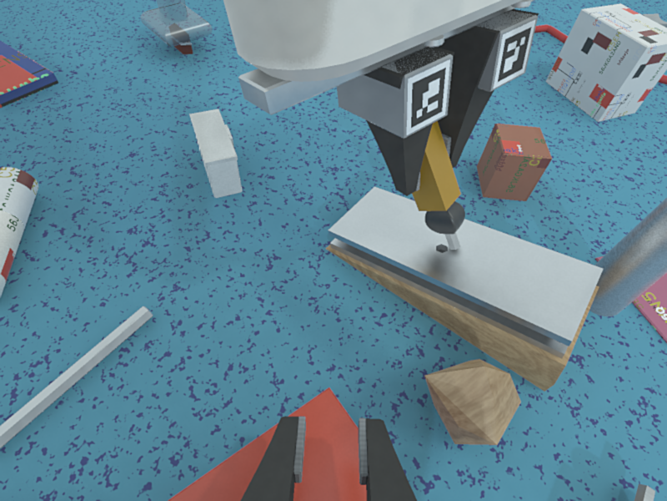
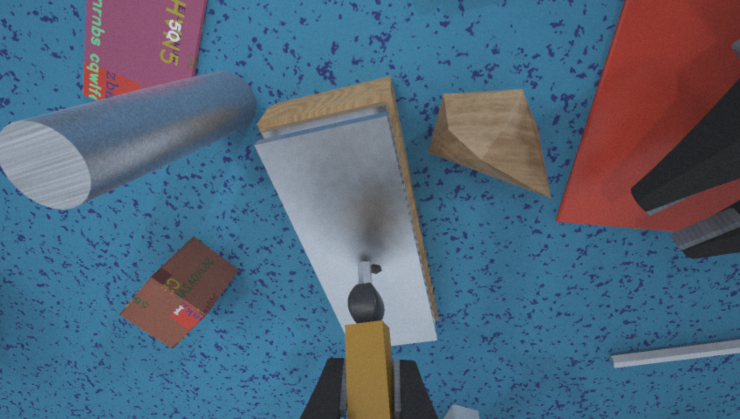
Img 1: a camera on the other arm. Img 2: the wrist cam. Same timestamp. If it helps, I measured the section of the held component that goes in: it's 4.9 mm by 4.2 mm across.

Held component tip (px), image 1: (455, 246)
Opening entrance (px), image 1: (441, 248)
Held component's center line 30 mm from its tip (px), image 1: (432, 182)
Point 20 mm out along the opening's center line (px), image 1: (446, 210)
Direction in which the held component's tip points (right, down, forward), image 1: [0.42, 0.80, 0.43]
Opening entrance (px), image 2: (374, 269)
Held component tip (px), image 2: (364, 263)
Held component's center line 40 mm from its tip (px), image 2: (372, 394)
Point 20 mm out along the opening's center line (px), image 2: (373, 316)
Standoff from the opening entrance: 1.1 mm
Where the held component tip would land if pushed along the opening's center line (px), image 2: (364, 261)
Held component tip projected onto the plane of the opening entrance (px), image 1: (455, 248)
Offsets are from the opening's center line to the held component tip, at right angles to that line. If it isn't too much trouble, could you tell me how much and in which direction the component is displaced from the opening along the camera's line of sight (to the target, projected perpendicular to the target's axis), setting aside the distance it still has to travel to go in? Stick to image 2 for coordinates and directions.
3.6 mm toward the camera
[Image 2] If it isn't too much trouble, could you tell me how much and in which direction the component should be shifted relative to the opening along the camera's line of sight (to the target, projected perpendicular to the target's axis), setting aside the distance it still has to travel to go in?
3.6 mm away from the camera
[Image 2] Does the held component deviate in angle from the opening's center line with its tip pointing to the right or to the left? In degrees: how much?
Left, 6°
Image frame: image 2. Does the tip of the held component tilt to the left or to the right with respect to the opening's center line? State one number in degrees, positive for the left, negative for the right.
6
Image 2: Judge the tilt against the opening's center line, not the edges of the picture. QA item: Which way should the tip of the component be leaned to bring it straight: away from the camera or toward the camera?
The tip should be leaned 24° away from the camera.
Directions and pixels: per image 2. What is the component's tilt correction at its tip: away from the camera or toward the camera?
The tip needs 24° away from the camera.
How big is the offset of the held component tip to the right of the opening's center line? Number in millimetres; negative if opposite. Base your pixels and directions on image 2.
-3.8
